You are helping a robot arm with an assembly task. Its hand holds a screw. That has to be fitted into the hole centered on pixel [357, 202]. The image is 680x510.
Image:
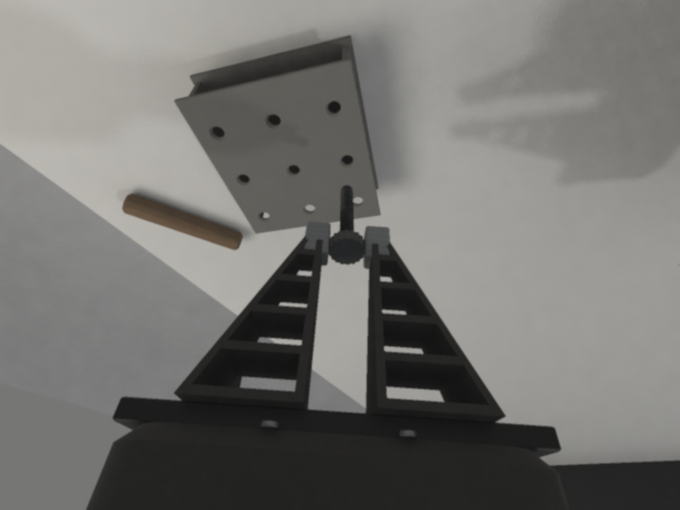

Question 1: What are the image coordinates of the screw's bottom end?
(346, 190)

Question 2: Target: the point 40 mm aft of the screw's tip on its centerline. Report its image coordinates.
(346, 247)

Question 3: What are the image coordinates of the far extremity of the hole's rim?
(357, 206)

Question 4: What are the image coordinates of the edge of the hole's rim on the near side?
(357, 198)

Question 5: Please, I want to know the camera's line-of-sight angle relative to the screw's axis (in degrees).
33 degrees

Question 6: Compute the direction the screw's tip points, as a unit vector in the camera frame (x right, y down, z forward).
[0.01, -0.70, 0.72]

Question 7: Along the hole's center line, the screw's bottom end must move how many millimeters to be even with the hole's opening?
35.2 mm

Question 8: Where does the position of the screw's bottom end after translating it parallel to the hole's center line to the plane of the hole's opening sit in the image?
(347, 146)

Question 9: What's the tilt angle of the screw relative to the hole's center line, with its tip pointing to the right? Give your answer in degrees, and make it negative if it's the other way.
-1

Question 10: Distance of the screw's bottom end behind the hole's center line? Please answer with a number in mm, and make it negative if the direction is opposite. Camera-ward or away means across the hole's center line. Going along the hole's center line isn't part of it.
-40.1

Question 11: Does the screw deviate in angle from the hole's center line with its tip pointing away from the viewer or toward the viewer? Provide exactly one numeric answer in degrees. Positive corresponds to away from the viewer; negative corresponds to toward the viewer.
+7

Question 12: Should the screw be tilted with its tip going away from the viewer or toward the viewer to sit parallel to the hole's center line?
toward
